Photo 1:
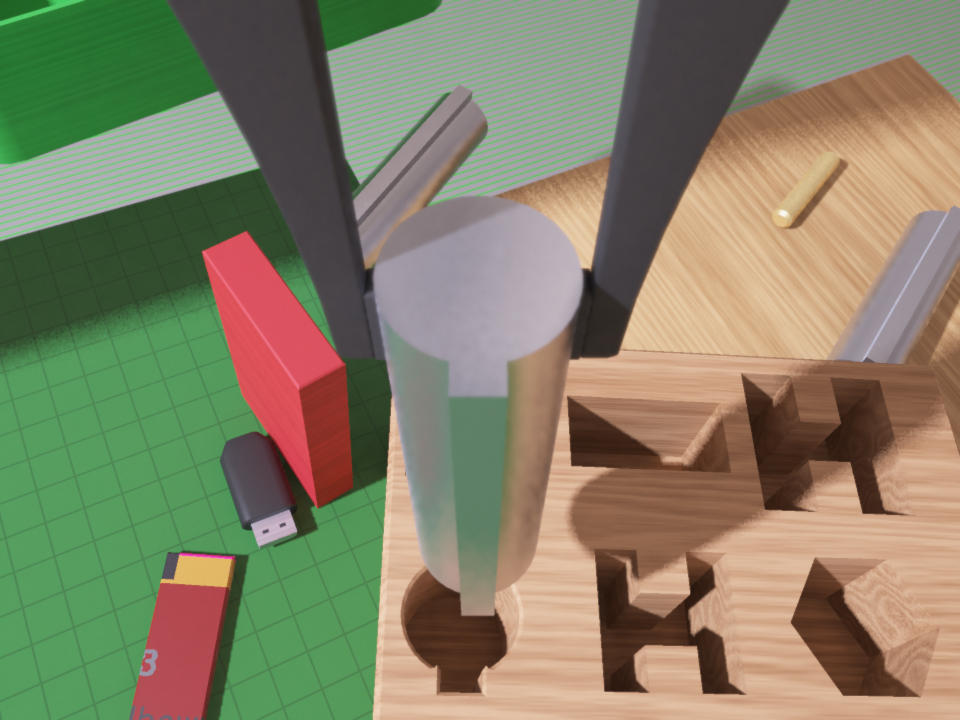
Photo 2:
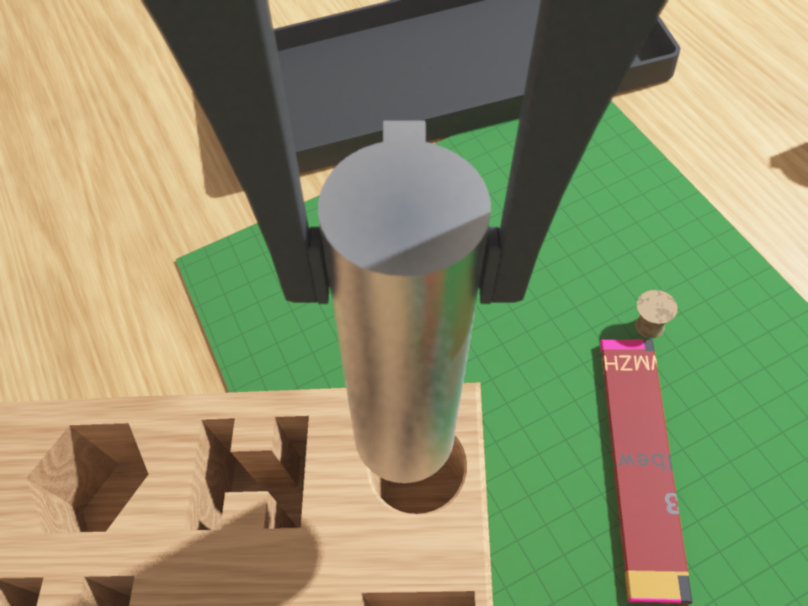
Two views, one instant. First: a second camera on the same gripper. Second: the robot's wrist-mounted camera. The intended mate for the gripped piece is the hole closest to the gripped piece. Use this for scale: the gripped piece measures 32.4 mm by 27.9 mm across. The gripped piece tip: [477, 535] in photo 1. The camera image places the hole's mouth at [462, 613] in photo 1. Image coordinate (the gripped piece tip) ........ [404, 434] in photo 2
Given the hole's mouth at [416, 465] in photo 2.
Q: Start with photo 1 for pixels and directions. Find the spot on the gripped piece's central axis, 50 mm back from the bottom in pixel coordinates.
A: [477, 442]
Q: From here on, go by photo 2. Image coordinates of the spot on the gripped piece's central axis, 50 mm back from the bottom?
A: [404, 351]
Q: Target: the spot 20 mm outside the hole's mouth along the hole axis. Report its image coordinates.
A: [411, 444]
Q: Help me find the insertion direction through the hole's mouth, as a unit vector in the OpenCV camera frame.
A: [0.10, 0.52, 0.85]
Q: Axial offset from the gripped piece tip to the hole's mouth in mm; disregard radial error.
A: 45 mm
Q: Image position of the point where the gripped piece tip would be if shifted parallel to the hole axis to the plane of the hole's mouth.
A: [417, 484]
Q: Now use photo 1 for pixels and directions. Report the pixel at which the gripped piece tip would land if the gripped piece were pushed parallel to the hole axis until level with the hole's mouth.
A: [461, 590]
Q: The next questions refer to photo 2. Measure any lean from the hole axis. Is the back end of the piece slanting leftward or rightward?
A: It slants rightward.
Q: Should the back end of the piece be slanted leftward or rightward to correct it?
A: It should be slanted leftward.
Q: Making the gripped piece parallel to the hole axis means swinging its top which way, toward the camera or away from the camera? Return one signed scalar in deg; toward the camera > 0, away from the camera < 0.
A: -2
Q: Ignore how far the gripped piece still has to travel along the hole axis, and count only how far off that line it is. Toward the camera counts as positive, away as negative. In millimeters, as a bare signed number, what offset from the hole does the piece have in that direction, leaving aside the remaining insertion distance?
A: 6
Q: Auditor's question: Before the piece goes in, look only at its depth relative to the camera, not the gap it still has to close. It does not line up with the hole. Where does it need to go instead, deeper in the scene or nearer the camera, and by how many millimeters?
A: Deeper in the scene, 6 mm
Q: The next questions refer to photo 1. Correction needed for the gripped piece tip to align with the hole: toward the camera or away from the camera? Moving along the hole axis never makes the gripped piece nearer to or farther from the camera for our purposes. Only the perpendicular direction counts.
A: toward
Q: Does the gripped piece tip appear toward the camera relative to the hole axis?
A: no
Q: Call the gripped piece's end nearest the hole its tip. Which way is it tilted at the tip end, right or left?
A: right
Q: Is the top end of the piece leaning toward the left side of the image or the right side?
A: Left side
